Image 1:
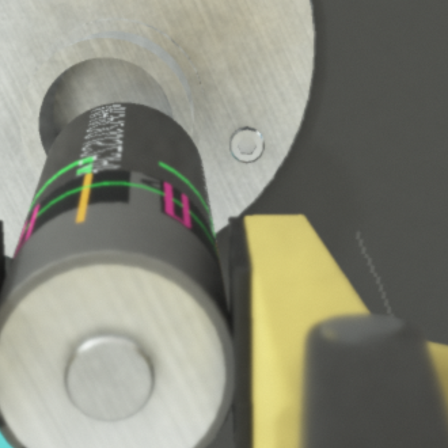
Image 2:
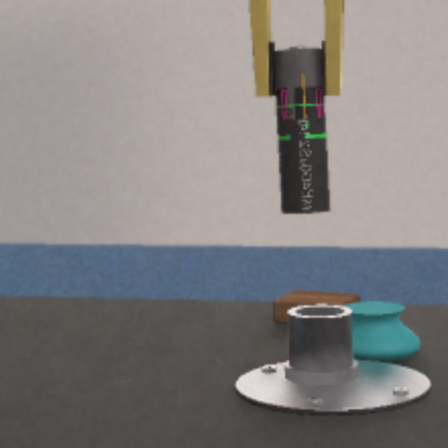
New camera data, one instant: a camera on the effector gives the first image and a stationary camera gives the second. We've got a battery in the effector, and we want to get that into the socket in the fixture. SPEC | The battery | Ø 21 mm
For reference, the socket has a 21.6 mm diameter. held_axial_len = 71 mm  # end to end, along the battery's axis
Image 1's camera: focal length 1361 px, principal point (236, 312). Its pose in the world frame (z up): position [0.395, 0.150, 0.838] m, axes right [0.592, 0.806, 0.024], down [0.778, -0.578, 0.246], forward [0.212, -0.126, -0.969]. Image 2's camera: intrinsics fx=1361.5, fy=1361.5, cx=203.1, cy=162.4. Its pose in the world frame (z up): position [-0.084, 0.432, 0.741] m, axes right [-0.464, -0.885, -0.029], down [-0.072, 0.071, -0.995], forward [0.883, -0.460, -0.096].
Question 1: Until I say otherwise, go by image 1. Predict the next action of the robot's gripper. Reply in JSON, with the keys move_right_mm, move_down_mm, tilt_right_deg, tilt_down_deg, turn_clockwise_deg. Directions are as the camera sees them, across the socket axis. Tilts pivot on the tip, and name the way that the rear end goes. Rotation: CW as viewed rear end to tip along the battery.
{"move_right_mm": -5.2, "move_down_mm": -2.5, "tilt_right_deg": -2, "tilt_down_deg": -4, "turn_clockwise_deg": 0}
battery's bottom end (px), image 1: (124, 182)
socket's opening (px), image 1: (106, 125)
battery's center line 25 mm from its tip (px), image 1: (120, 231)
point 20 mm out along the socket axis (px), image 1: (96, 141)
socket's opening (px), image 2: (319, 311)
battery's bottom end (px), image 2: (306, 212)
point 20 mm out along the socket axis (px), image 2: (318, 265)
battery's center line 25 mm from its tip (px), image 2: (302, 154)
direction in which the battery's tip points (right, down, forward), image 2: [0.05, 1.00, 0.02]
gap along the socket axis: 42.7 mm
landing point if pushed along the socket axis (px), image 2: (308, 310)
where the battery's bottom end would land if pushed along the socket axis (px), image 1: (139, 141)
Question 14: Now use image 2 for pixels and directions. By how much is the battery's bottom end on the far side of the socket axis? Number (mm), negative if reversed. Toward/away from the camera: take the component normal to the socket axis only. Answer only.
2.9
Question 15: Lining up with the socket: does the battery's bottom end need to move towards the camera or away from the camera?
towards
